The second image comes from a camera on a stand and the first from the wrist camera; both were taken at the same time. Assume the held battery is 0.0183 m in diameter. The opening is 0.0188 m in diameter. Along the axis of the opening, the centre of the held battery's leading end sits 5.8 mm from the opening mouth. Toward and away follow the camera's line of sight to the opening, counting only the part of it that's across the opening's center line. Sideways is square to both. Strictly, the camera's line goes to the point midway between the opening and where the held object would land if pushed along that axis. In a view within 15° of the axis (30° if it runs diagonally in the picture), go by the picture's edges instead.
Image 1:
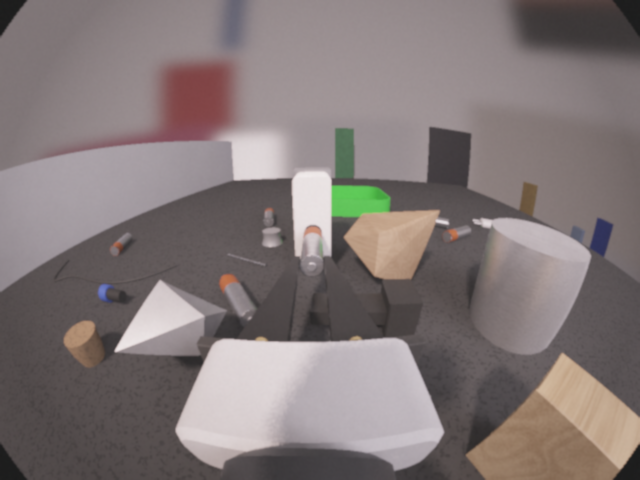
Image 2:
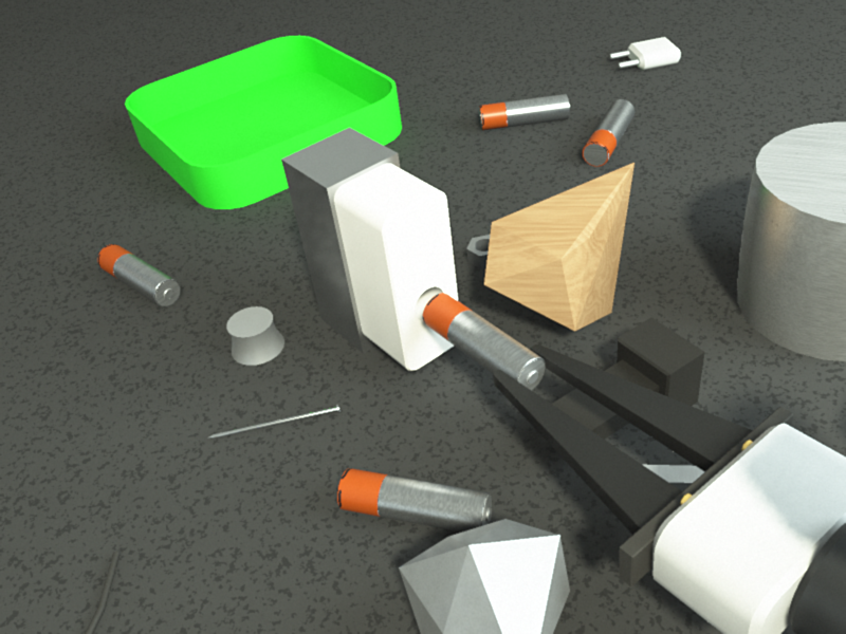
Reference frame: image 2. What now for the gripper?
It's lined up and straight, so push it straight in.
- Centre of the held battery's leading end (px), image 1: (312, 235)
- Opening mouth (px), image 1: (313, 233)
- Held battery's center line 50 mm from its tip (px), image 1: (312, 257)
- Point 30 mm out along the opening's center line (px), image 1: (312, 244)
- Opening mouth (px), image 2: (429, 303)
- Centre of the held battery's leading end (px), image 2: (436, 309)
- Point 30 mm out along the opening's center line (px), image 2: (470, 332)
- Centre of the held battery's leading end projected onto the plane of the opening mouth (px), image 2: (429, 304)
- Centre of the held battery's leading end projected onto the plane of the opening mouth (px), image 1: (312, 233)
